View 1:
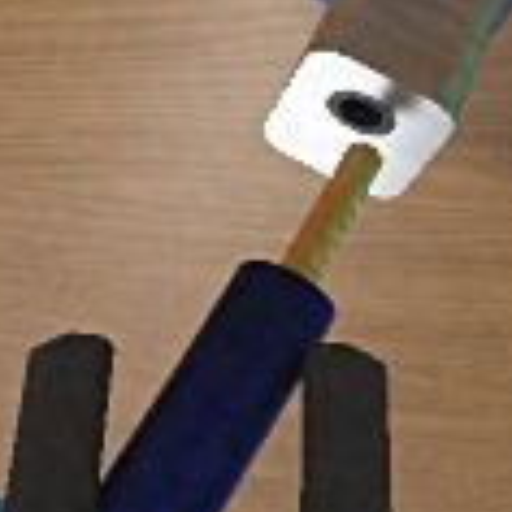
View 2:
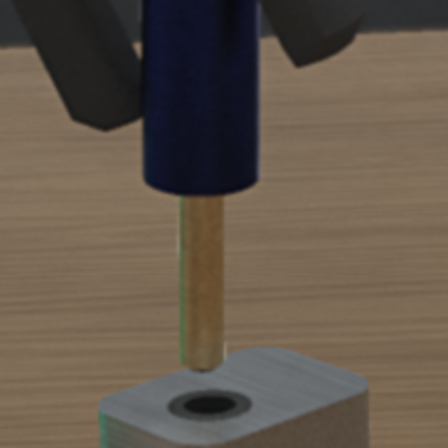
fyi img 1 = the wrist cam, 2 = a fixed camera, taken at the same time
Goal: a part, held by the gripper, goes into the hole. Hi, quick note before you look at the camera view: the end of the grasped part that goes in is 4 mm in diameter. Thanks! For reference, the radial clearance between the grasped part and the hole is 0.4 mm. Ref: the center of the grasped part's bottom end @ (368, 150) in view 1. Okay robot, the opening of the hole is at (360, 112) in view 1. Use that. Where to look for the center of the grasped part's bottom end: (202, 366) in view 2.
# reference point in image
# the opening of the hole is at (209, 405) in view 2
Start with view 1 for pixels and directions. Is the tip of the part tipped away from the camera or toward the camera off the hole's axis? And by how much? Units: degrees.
away, 1 deg

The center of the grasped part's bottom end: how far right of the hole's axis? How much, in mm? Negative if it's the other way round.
2

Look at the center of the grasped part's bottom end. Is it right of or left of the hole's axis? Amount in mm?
right, 2 mm

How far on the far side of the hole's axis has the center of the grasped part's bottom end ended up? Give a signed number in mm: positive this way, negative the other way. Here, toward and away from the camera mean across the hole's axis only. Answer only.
2

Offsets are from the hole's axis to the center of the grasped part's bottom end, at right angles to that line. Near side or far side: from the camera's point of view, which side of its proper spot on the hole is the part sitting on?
Far side

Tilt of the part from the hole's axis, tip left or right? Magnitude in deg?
right, 4 deg
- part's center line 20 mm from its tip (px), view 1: (276, 310)
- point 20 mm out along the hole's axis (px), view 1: (281, 278)
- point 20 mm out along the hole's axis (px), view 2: (200, 189)
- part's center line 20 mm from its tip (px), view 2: (200, 154)
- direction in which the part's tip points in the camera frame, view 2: [0.01, 0.94, 0.34]
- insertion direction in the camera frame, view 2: [0.04, 0.96, 0.28]
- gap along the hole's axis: 3 mm
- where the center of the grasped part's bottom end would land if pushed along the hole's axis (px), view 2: (203, 394)
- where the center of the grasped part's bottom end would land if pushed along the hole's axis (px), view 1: (377, 129)

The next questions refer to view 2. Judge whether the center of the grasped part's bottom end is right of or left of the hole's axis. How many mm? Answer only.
left, 1 mm
